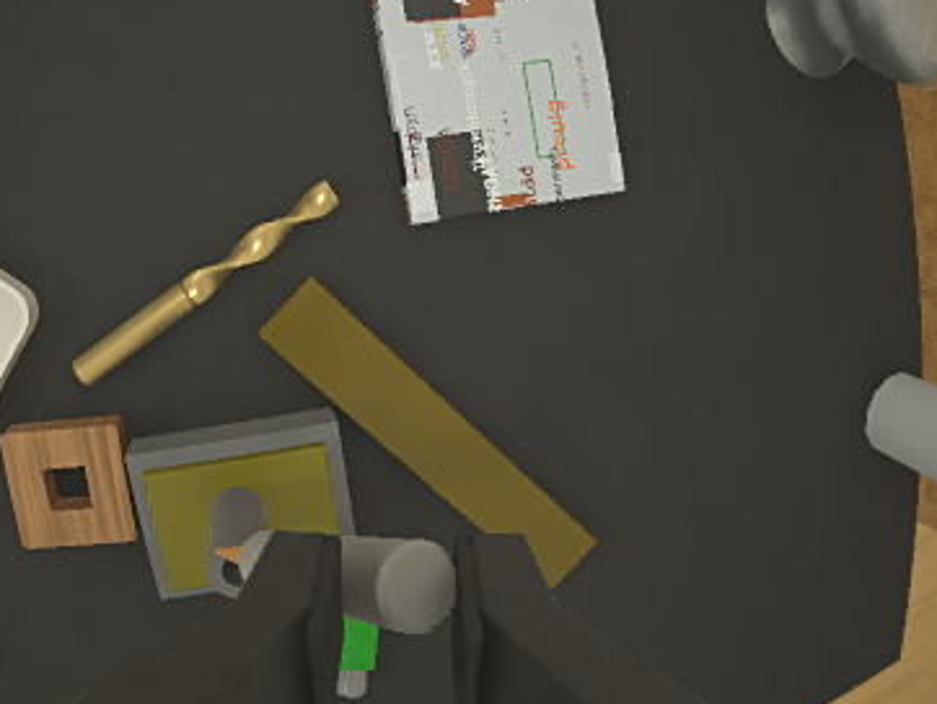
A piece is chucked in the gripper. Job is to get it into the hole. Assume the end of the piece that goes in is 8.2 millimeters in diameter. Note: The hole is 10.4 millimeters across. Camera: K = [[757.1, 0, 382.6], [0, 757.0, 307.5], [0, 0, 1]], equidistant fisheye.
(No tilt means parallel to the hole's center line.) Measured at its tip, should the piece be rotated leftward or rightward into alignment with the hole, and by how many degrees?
Rightward, 17°
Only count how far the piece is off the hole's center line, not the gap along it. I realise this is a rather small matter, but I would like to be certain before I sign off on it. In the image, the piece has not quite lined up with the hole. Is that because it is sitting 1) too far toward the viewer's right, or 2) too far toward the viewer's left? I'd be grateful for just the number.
2
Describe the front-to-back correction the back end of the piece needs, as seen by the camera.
Leaning away from the camera
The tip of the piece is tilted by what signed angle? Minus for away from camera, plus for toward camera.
-22°
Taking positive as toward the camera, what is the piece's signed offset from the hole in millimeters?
+6.6 mm
